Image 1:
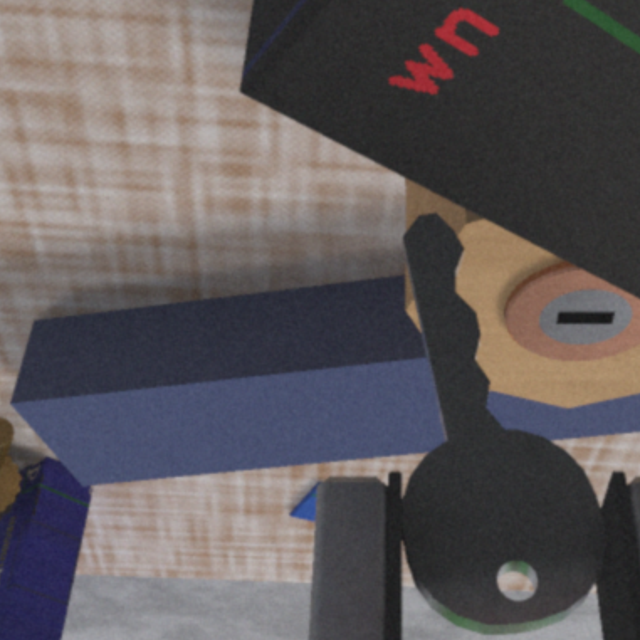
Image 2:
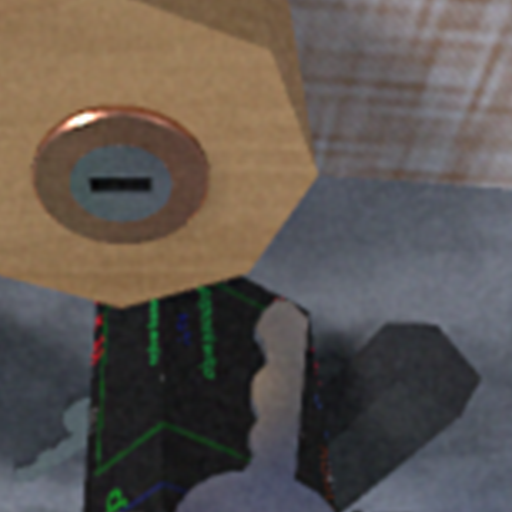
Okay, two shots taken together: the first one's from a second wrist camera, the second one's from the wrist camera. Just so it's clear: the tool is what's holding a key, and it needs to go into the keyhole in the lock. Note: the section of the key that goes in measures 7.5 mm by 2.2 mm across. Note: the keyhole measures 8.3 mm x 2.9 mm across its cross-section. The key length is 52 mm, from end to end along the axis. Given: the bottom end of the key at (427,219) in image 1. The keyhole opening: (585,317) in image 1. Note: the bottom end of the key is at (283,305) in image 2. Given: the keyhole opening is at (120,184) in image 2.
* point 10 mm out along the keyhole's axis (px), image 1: (594,375)
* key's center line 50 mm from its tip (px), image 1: (521,607)
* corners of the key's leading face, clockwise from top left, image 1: (418,214), (436,212), (435,223), (418,225)
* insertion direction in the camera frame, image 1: [0.00, -0.75, 0.66]
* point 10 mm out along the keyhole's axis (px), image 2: (118,238)
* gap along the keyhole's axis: 1.3 mm
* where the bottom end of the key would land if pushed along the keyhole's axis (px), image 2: (282,299)
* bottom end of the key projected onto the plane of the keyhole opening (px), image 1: (427,211)
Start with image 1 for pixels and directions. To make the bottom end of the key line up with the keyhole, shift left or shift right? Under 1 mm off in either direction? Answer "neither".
right
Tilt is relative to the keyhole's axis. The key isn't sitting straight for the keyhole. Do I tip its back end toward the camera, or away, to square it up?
Toward
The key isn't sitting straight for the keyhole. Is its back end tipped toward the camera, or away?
Away
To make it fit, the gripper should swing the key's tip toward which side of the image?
Right
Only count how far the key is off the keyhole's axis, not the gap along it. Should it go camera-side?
No.
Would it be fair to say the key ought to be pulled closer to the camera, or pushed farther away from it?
pushed
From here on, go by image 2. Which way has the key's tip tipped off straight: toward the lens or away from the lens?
Away from the lens, by 4°.
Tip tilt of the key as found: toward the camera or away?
As found, the tip is tilted 4° away from the camera.
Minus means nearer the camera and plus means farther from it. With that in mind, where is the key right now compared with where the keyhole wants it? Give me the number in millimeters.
+24.5 mm
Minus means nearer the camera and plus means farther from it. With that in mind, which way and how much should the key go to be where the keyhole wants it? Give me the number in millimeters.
-24.5 mm
